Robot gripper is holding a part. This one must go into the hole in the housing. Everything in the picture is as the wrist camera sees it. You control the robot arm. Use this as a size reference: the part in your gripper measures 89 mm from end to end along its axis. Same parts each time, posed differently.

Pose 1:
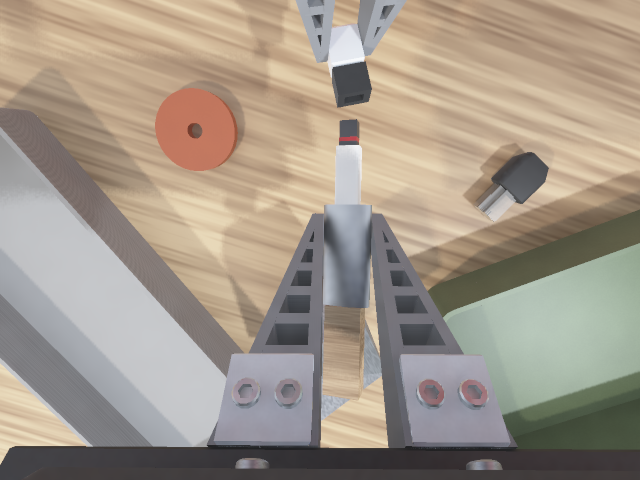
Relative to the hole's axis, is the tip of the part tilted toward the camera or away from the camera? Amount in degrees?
Toward, 4°
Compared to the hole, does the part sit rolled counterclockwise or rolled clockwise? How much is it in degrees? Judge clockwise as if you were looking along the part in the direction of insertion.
Counterclockwise, 18°
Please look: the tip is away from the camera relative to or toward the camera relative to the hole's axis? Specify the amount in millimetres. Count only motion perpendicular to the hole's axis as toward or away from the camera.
Away, 0.4 mm
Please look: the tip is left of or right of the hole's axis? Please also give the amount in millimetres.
Left, 2.9 mm
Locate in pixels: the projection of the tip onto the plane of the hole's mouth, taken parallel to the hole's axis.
(345, 101)
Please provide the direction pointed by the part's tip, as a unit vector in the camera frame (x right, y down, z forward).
[0.02, -1.00, 0.00]

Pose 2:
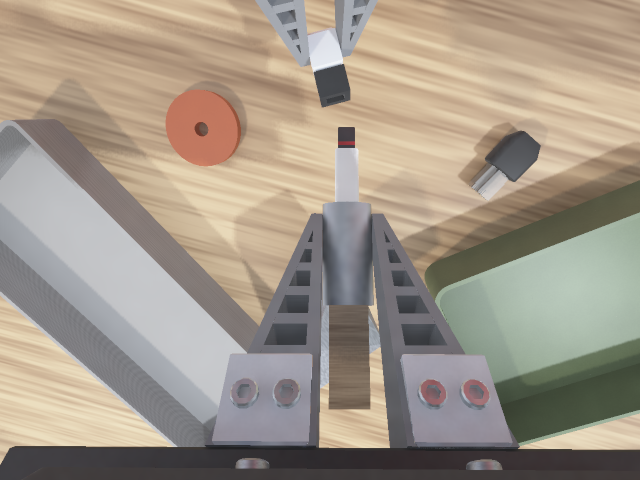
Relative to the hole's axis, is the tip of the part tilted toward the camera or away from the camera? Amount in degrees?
Away, 13°
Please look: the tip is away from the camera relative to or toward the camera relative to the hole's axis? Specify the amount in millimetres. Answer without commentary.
Toward, 1.1 mm
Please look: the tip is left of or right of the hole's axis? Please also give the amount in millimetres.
Right, 1.0 mm
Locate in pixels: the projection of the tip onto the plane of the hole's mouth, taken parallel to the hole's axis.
(338, 97)
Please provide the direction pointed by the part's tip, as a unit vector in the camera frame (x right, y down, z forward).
[0.00, -0.97, 0.24]

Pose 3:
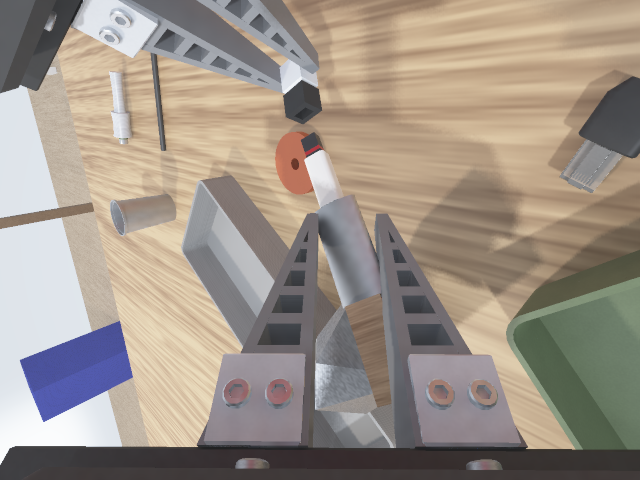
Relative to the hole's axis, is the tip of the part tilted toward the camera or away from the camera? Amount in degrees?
Away, 3°
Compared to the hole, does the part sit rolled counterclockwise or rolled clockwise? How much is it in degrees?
Clockwise, 18°
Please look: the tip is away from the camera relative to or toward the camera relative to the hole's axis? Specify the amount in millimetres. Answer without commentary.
Toward, 3.0 mm
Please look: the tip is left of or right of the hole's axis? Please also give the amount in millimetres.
Right, 0.8 mm
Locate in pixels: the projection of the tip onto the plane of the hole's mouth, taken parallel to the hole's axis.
(305, 108)
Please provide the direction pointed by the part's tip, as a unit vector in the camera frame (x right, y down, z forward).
[-0.30, -0.90, 0.31]

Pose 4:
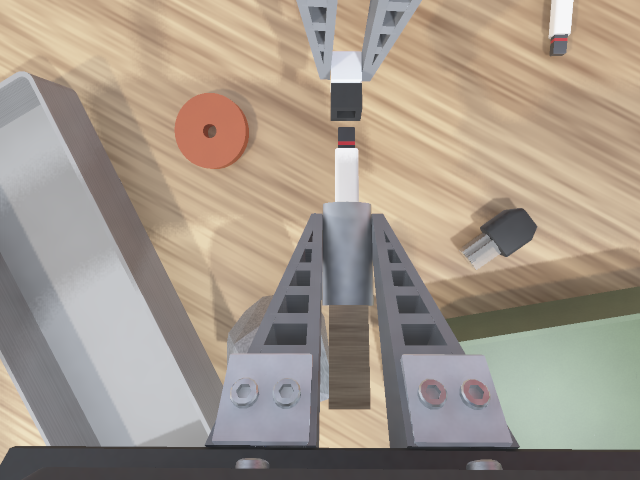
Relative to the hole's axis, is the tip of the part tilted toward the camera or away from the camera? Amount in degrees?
0°
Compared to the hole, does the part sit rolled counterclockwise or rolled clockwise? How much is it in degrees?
0°
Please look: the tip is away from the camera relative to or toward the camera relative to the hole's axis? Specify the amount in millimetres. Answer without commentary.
0.0 mm
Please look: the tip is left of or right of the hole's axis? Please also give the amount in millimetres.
0.0 mm
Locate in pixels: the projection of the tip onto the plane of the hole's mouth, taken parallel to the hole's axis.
(346, 114)
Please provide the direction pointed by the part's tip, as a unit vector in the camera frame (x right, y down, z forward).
[0.00, -0.97, 0.24]

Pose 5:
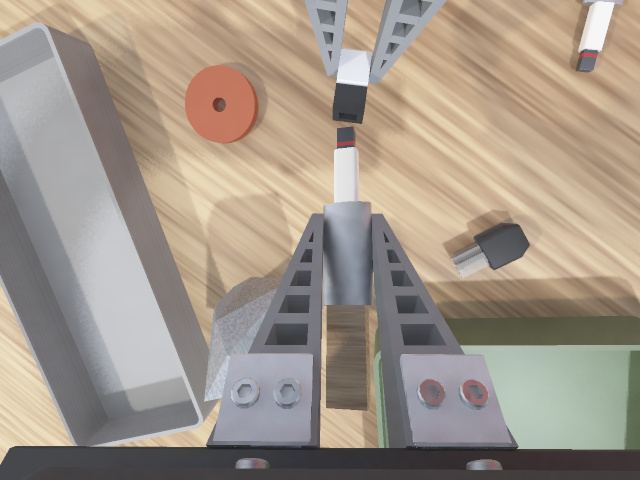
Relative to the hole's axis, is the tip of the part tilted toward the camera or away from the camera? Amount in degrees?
Away, 6°
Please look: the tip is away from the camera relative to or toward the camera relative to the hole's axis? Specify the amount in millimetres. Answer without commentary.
Away, 0.2 mm
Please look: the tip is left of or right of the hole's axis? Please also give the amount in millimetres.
Right, 0.1 mm
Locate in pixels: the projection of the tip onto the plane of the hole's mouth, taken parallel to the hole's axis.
(348, 116)
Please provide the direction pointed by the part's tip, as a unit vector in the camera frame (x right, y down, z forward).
[0.00, -0.97, 0.24]

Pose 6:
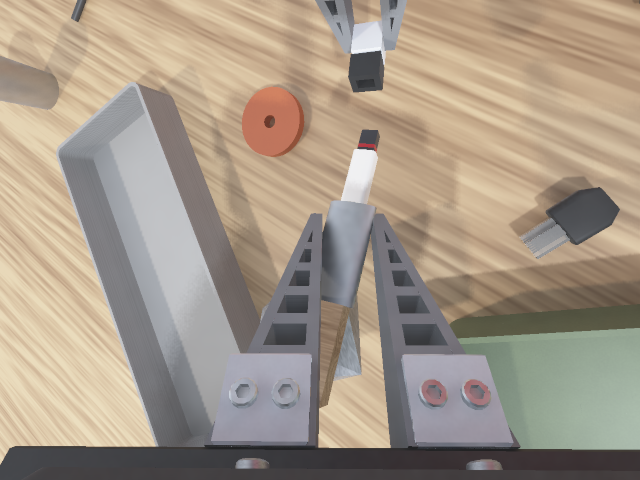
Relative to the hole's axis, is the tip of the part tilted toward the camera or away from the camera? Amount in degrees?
0°
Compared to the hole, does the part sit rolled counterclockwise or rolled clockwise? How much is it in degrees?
Counterclockwise, 2°
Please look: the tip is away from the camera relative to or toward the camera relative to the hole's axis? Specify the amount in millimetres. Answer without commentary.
Away, 2.8 mm
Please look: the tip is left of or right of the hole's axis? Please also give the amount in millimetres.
Right, 3.5 mm
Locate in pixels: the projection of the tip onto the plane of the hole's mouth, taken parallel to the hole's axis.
(375, 89)
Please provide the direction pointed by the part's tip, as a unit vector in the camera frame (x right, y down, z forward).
[0.25, -0.94, 0.24]

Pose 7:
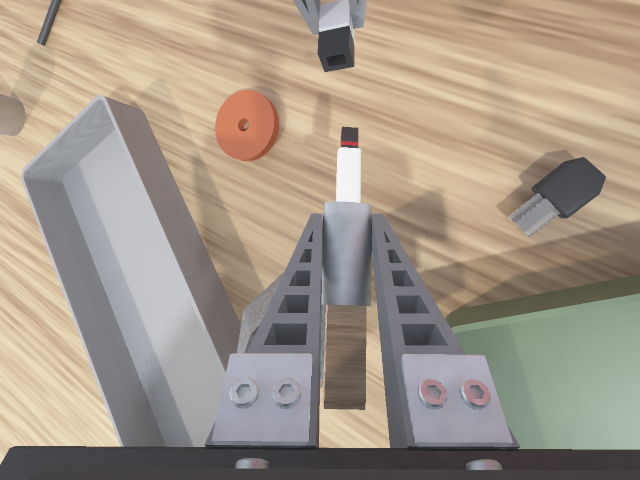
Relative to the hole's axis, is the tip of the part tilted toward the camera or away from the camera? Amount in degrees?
Toward, 6°
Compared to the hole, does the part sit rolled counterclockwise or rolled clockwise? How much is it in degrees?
Clockwise, 19°
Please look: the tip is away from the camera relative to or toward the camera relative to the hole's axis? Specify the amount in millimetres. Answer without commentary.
Away, 9.8 mm
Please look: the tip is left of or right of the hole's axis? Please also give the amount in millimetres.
Right, 5.1 mm
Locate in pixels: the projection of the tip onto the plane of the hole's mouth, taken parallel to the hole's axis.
(350, 81)
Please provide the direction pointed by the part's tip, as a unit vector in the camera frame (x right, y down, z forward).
[0.04, -0.97, 0.24]
